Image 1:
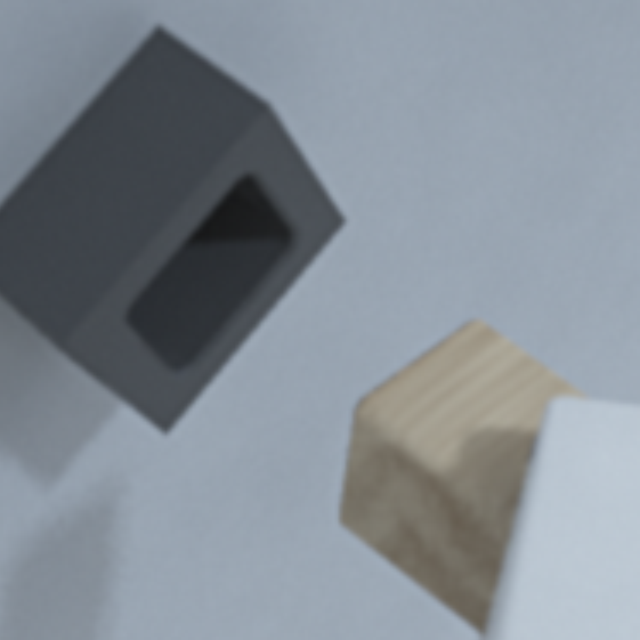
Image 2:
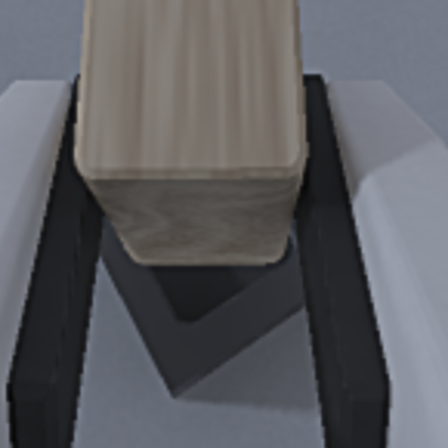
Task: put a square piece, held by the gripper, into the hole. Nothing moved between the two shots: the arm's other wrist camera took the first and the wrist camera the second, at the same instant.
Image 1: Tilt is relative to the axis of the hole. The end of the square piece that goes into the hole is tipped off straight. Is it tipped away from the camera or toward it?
away
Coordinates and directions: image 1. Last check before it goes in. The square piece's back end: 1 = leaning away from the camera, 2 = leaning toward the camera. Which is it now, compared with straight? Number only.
2
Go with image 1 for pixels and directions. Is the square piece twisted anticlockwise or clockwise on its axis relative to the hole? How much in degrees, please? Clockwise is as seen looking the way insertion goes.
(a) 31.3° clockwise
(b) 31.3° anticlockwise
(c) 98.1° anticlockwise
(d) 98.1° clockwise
a
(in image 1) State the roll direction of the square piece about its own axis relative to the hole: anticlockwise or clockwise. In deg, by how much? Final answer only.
31.3° clockwise
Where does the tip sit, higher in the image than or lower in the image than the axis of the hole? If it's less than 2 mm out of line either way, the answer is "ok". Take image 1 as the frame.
ok
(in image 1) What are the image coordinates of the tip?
[405, 418]
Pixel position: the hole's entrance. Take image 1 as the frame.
[215, 277]
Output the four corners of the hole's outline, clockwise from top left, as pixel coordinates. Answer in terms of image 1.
[249, 168], [301, 241], [183, 380], [122, 317]
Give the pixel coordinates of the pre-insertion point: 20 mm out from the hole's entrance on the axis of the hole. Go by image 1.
[428, 438]
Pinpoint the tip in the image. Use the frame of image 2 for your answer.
[206, 182]
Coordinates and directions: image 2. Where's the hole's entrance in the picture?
[207, 226]
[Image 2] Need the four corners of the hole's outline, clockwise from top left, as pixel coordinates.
[116, 203], [228, 134], [299, 250], [183, 329]
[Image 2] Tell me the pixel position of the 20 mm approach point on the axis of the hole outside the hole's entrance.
[207, 177]
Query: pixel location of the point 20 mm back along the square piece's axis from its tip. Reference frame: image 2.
[197, 116]
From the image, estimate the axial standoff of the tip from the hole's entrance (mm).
17.8
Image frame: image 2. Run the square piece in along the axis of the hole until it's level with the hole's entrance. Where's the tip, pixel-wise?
[206, 225]
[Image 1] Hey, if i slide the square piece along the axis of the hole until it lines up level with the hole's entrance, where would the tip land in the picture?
[217, 276]
